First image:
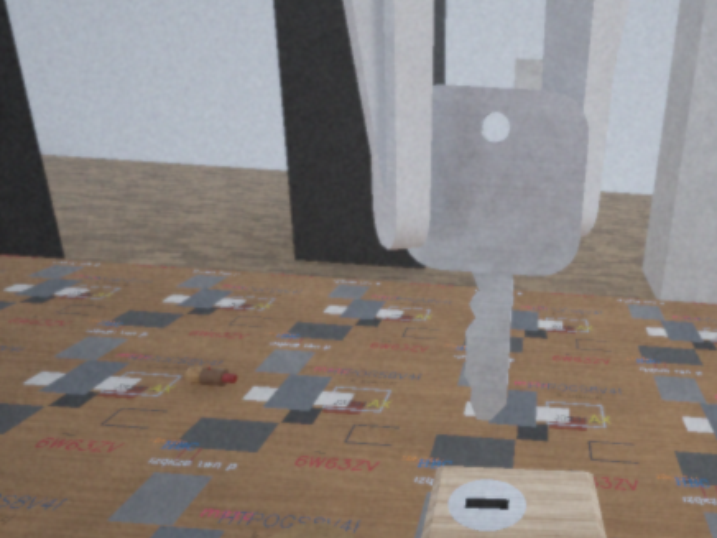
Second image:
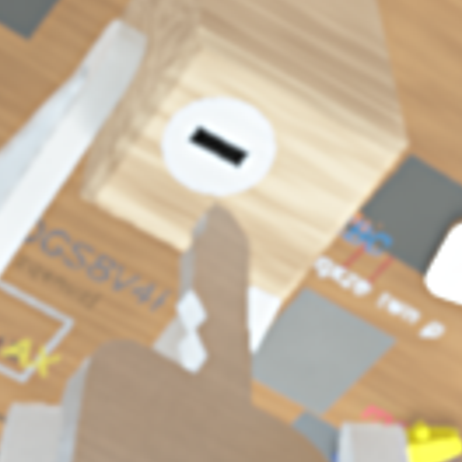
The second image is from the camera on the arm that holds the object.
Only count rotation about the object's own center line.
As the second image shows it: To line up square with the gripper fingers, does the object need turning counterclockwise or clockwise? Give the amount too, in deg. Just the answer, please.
counterclockwise, 31 degrees
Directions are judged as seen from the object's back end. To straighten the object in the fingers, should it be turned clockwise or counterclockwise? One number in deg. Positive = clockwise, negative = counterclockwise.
-31
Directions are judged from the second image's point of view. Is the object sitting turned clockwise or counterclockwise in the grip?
clockwise
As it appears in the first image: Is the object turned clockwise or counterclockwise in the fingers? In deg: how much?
clockwise, 31 degrees
